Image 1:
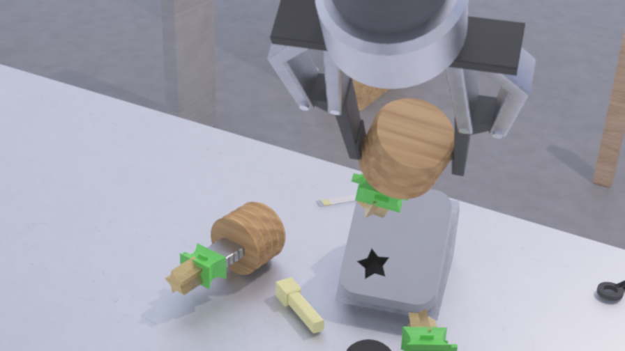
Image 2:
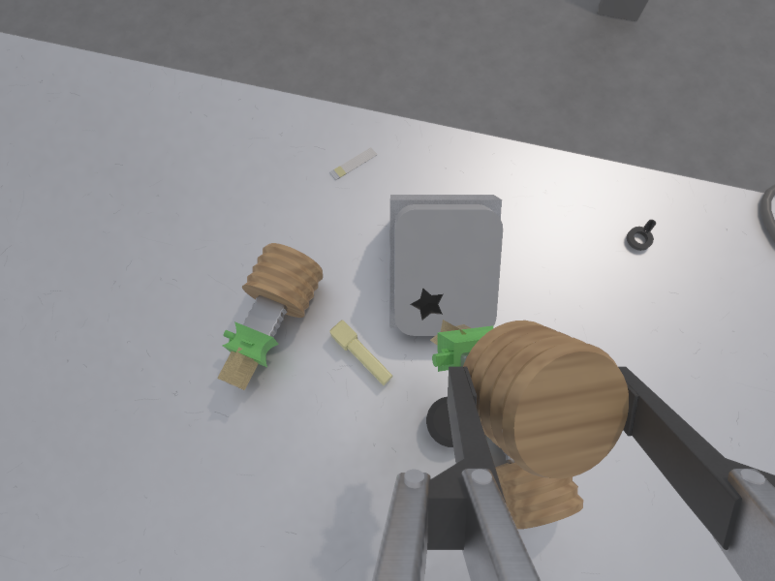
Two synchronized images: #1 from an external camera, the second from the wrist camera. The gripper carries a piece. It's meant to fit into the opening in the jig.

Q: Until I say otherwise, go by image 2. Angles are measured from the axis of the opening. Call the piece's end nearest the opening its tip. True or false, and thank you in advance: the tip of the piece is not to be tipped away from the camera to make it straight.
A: True
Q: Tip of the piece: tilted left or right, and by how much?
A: Left by 19°
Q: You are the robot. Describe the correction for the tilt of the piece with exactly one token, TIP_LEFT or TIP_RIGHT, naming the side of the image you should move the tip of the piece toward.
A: TIP_RIGHT
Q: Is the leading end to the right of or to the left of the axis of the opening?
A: right
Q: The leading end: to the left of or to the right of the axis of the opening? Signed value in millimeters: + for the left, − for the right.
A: -6.0
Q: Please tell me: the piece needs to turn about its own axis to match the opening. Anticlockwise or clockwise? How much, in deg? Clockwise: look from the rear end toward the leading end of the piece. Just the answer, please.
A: 1° clockwise
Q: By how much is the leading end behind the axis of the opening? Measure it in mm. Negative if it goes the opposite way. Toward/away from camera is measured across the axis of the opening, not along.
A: -10.4
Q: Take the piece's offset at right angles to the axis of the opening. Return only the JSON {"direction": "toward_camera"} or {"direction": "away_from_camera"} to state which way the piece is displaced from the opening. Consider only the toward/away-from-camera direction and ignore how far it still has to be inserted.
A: {"direction": "toward_camera"}
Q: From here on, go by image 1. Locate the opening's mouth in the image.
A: x=373, y=264
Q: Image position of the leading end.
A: x=372, y=206
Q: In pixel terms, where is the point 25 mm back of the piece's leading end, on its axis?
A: x=383, y=188
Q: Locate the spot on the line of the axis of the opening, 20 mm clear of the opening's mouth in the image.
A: x=371, y=255
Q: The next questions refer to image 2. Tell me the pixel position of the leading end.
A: x=448, y=337
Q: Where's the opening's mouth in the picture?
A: x=428, y=304
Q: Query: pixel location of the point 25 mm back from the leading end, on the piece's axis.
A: x=472, y=352
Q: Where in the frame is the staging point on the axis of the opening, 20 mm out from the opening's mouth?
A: x=430, y=315
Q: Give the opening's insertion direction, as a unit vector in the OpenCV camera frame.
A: [0.00, -0.31, 0.95]
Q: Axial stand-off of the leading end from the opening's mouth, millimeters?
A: 78.1 mm
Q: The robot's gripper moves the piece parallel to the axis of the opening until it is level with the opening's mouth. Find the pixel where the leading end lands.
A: x=433, y=286
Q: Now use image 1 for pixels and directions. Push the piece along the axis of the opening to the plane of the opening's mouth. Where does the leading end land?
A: x=381, y=248
